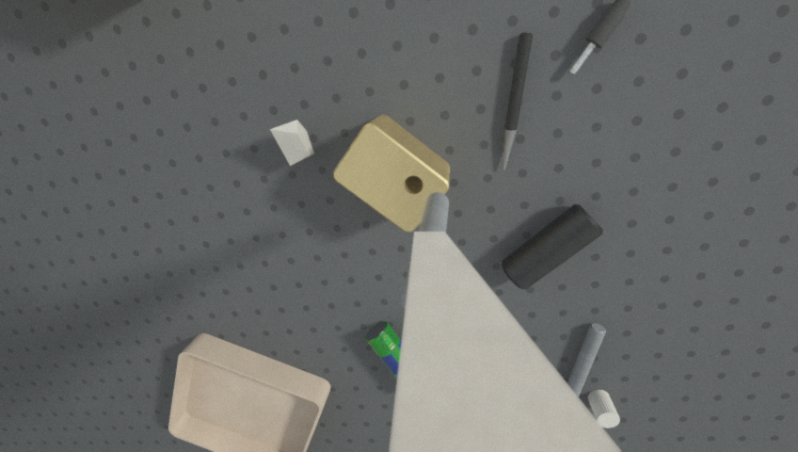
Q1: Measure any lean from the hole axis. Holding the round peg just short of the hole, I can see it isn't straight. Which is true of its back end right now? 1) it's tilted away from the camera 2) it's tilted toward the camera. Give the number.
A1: 1

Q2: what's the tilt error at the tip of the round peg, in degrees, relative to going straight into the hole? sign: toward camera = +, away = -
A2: +2°

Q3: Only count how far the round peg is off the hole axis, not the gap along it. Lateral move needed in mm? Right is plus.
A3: -14 mm

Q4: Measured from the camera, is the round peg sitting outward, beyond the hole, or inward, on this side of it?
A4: Inward
